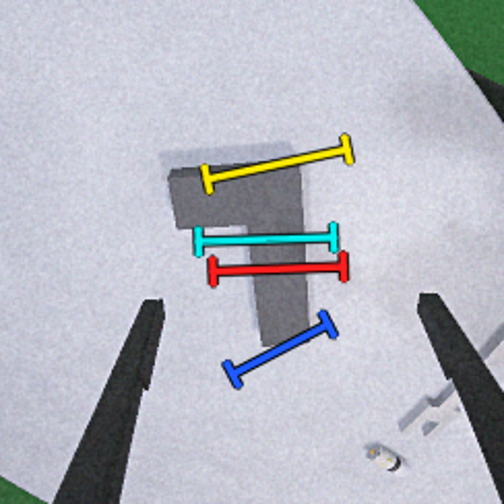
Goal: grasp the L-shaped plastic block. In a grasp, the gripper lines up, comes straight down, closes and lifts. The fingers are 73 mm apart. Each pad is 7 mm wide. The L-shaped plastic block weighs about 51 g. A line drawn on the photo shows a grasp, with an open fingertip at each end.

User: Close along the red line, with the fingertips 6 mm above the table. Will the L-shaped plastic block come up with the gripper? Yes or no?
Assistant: Yes
